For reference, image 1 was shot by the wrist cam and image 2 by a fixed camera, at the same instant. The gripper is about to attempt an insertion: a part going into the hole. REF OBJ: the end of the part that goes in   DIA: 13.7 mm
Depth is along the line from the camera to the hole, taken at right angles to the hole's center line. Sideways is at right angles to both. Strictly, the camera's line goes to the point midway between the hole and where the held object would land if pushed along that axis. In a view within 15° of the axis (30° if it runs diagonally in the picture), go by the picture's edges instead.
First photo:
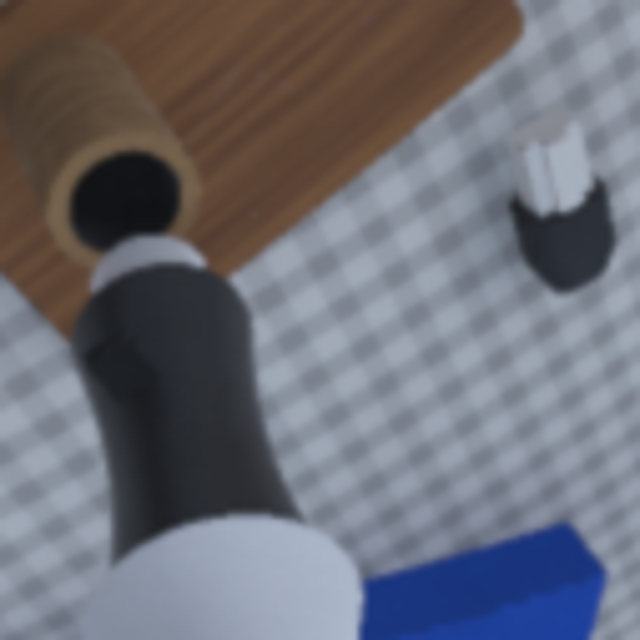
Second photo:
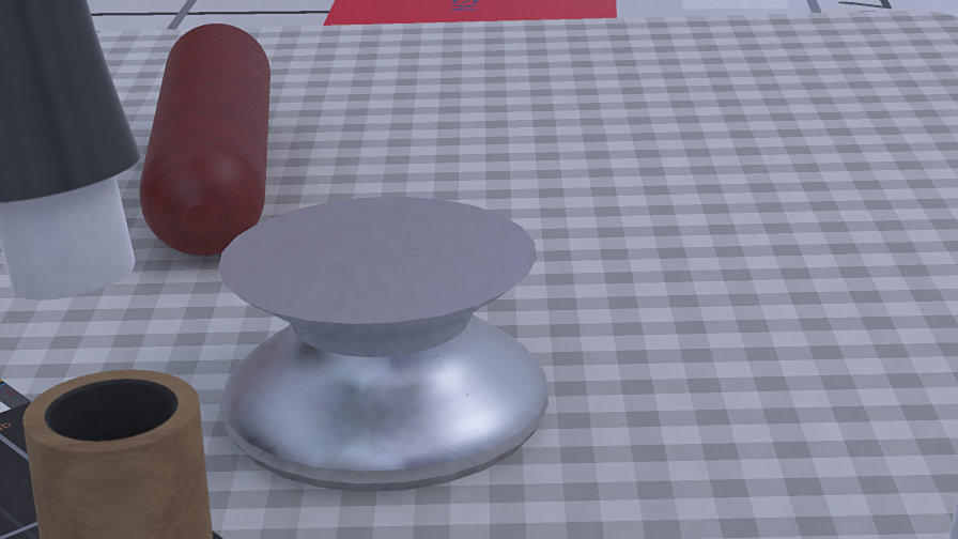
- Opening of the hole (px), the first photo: (125, 203)
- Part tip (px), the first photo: (149, 284)
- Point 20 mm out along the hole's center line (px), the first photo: (170, 284)
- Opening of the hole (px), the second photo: (111, 409)
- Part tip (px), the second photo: (74, 278)
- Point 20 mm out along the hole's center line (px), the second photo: (92, 248)
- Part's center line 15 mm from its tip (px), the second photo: (43, 149)
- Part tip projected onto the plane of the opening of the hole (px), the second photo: (91, 412)
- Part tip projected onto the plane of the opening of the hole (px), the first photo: (113, 216)

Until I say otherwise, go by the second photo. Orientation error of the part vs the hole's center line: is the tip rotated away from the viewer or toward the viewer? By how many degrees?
7° toward

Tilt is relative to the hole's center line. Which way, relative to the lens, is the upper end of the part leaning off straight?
Away from the lens

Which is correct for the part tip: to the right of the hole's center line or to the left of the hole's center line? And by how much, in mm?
2 mm left

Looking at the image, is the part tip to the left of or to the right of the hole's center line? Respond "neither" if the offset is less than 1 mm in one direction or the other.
Left

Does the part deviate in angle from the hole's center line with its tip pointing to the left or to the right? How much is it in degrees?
6° right

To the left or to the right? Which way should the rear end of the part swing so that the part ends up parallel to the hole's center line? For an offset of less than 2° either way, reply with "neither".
Right

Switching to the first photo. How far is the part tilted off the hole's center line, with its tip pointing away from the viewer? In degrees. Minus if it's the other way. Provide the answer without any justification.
5

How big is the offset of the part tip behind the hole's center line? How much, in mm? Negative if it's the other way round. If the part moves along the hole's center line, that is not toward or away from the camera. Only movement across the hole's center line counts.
1

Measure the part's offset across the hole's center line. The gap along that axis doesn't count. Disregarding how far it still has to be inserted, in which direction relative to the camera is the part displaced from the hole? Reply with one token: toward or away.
away
